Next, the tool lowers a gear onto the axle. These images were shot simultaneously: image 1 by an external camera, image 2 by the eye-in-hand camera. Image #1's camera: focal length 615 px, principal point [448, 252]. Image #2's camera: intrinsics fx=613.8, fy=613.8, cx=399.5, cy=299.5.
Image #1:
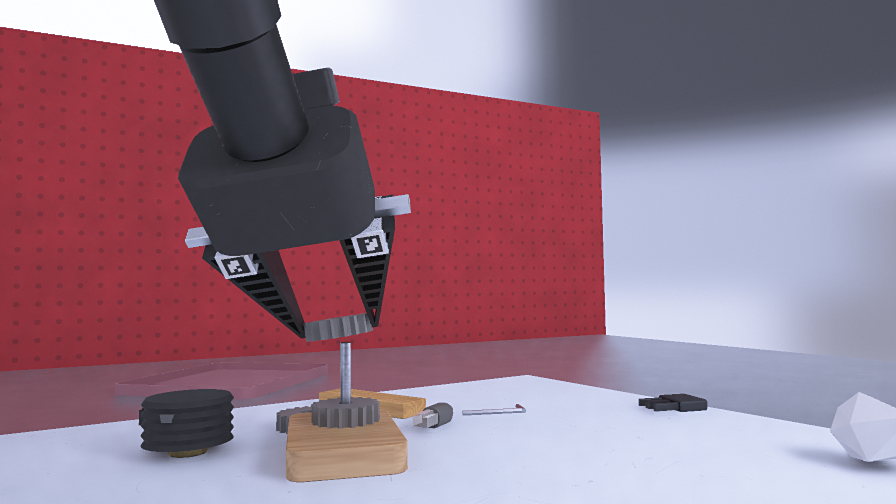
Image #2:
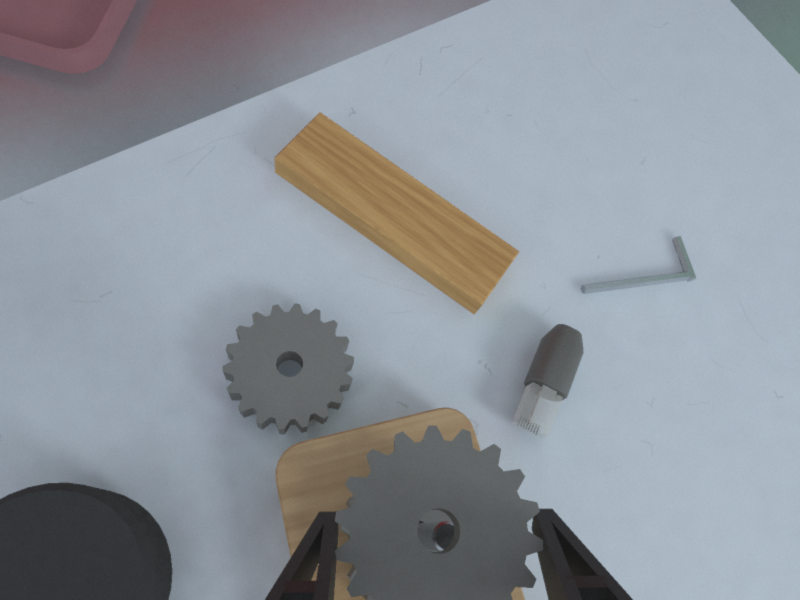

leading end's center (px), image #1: [339, 335]
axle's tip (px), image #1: [345, 341]
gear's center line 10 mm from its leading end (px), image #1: [337, 319]
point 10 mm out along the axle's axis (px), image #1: [345, 325]
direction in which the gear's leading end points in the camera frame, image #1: [0.15, 0.99, -0.05]
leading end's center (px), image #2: [434, 530]
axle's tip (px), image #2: [447, 536]
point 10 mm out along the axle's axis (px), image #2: [458, 537]
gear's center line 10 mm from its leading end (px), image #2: [438, 530]
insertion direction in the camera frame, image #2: [-0.16, 0.35, 0.92]
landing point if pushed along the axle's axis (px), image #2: [430, 530]
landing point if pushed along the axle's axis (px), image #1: [339, 341]

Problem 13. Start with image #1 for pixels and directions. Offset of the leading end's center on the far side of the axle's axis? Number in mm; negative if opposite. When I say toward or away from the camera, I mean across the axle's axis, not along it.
2.0

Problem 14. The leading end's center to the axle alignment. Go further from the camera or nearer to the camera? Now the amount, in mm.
2.0 mm nearer

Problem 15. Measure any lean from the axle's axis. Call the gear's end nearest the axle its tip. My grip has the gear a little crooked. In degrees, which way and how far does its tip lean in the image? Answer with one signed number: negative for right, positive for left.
-8°

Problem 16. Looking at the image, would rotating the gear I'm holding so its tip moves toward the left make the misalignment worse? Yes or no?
No
